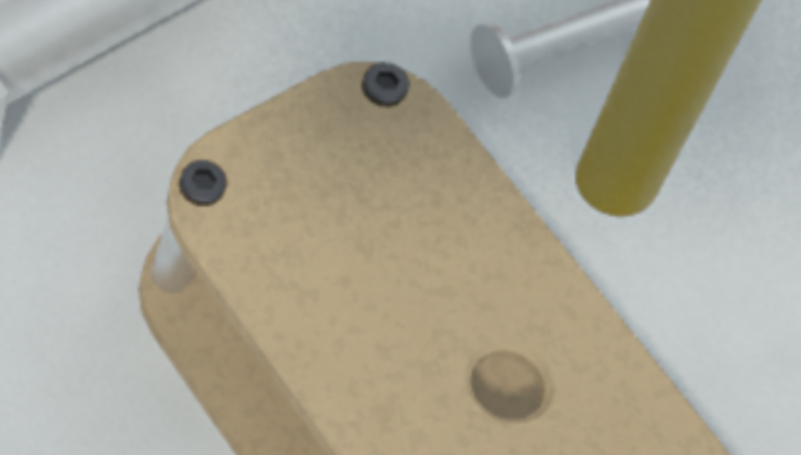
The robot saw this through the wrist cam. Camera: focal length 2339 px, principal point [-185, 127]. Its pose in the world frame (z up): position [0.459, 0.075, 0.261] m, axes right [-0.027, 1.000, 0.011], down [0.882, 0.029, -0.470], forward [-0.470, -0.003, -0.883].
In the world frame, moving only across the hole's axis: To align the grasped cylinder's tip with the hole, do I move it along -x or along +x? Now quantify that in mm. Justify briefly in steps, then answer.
Move right ≈ 0.8 mm, along [-0.03, 1.00, 0.00]
Move down in the image ≈ 3.6 mm, along [1.00, 0.03, 0.00]
x: 0.8 × -0.03 + 3.6 × 1.0 = 3.6 mm
=> 3.6 mm +x
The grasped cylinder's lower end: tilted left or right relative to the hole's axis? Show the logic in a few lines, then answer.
Lower end at [617, 179]
30 mm back along its center line: [688, 32]
If it were straight, that would be at [732, 12]
The difference has a component of 46.3 px left
At about 12.27 px/mm, that's 46.3 / 12.27 = 3.8 mm
Its rear end leans asin(3.8 / 30) = 7° that way, so its lower end points right
=> right
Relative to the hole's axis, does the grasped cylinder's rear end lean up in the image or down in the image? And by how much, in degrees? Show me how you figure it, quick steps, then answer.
Lower end at [617, 179]
30 mm back along its center line: [688, 32]
If it were straight, that would be at [732, 12]
The difference has a component of 18.5 px down in the image
At about 10.85 px/mm, that's 18.5 / 10.85 = 1.7 mm
Its rear end leans asin(1.7 / 30) = 3° that way, so its lower end points up in the image
=> 3° down
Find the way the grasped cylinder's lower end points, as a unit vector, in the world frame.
[-0.06, 0.12, -0.99]
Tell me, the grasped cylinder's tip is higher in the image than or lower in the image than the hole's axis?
higher
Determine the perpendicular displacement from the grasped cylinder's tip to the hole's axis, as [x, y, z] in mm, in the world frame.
[3.6, 0.9, 0.0]
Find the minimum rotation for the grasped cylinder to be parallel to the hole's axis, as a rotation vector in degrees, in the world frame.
[-7, -3, 0]
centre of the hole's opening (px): [509, 382]
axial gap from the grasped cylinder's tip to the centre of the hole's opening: 41.2 mm
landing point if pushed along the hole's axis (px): [498, 350]
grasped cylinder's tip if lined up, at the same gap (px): [631, 214]
